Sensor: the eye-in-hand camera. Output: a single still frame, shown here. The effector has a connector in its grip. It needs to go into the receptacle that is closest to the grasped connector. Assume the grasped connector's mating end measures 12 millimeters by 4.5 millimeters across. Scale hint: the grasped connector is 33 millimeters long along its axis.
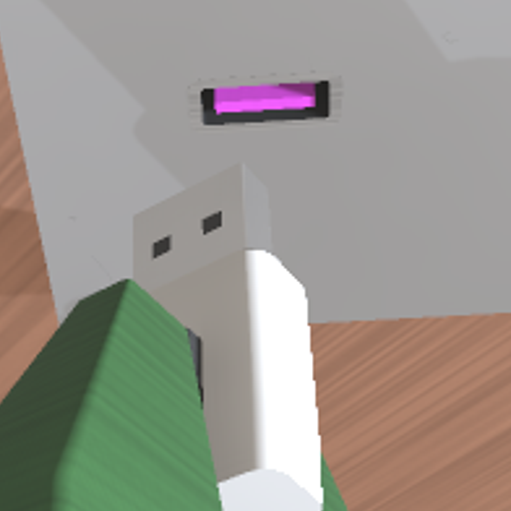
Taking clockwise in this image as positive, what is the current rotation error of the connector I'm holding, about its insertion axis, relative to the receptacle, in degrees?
-31°
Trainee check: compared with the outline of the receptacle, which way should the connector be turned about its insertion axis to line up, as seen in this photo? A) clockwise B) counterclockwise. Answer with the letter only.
A
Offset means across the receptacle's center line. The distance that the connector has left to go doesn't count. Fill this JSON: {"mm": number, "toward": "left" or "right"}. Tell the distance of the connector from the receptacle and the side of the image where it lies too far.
{"mm": 6.7, "toward": "left"}
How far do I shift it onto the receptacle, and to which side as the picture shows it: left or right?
6.7 mm to the right
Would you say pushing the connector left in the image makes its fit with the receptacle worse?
Yes
